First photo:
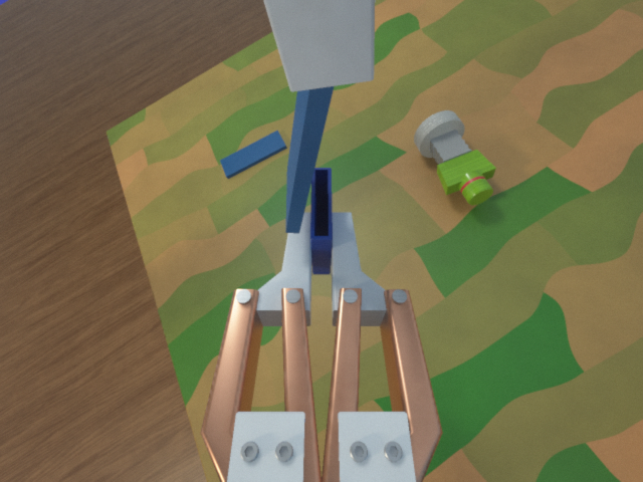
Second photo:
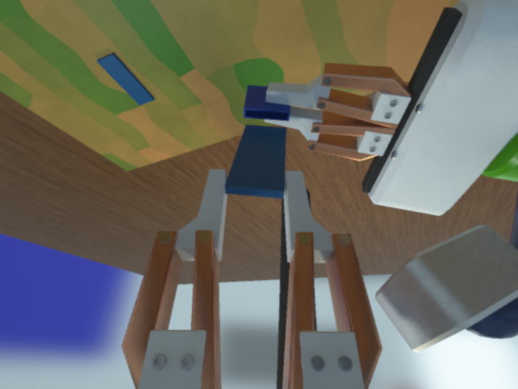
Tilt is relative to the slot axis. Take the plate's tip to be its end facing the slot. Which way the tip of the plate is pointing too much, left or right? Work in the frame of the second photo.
It points too much to the right.

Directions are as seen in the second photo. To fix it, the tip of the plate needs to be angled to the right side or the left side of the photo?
It needs to be angled to the left side.

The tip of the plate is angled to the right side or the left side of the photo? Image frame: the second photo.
It is angled to the right side.

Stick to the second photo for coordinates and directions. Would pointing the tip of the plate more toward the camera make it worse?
No

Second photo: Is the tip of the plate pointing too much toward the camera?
No

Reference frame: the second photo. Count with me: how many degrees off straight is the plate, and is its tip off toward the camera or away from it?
10.3 degrees, away from the camera.

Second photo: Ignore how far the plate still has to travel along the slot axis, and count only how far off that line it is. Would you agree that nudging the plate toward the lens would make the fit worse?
No

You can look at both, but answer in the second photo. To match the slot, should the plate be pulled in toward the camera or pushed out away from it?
Pulled in

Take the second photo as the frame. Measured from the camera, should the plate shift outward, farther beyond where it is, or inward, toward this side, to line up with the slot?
Inward

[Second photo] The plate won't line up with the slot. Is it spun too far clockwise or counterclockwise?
It's spun 1.7° too far counterclockwise.

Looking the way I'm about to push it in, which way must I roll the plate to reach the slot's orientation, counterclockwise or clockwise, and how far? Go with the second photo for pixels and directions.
Clockwise, 1.7°.

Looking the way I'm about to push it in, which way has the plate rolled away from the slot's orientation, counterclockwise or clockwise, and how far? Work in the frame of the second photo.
Counterclockwise, 1.7°.
